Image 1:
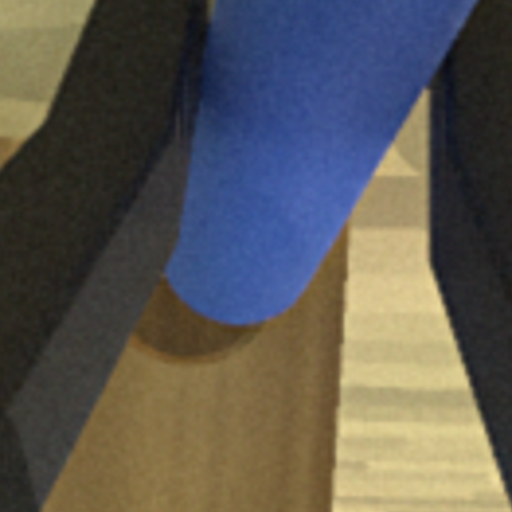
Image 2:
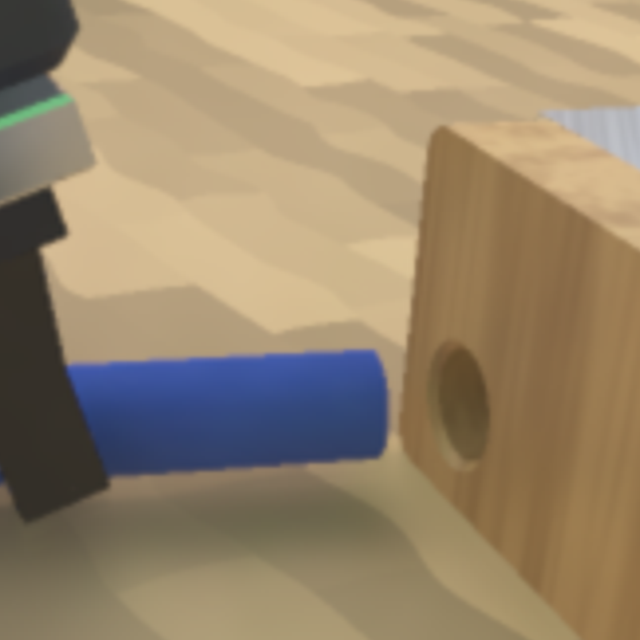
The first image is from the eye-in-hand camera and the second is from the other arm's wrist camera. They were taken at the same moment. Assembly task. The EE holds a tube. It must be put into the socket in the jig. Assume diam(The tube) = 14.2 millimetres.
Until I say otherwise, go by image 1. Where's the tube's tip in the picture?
(237, 250)
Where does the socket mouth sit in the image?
(188, 282)
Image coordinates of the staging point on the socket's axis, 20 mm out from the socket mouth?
(175, 219)
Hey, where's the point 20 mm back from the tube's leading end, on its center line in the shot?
(267, 177)
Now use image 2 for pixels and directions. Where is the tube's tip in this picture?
(373, 404)
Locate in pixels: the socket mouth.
(457, 406)
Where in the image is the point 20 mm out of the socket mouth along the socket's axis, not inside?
(312, 423)
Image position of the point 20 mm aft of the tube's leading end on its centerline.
(220, 413)
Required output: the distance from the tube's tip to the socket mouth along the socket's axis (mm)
9 mm
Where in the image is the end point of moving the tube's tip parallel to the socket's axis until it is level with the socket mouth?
(439, 396)
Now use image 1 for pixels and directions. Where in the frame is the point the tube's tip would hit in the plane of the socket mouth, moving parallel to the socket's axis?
(239, 278)
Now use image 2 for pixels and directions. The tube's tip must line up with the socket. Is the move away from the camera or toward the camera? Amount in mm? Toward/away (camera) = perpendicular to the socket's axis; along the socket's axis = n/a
Toward, 5 mm
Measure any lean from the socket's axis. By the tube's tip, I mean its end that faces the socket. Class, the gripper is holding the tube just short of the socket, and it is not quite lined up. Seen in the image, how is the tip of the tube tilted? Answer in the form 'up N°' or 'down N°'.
down 3.3°
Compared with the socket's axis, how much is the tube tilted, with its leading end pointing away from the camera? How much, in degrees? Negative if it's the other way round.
-7.2
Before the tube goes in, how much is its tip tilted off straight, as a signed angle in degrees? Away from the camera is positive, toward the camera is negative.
-7.2°
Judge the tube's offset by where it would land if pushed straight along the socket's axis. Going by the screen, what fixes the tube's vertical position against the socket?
Bring it lower
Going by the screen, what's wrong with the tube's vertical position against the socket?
It's high
